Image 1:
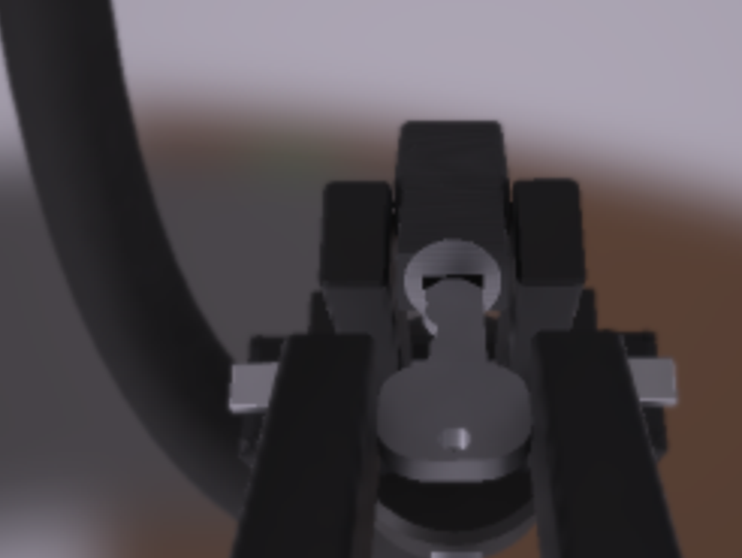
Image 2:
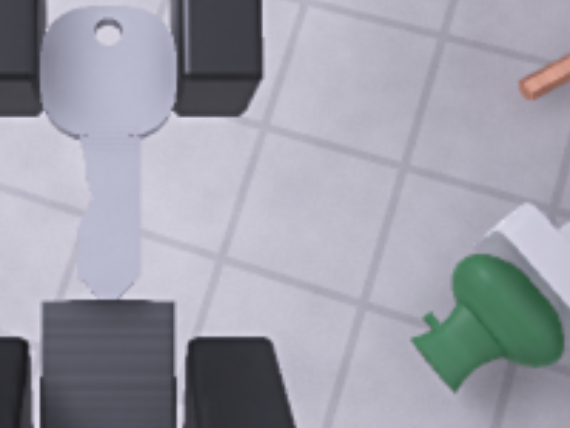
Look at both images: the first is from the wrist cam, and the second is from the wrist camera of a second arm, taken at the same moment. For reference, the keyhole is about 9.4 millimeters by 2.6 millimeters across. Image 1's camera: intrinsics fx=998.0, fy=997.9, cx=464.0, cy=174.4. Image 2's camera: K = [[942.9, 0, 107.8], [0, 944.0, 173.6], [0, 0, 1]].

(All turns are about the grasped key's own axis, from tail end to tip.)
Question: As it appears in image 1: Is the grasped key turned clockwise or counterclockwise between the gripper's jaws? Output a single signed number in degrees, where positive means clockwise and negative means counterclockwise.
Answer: 0
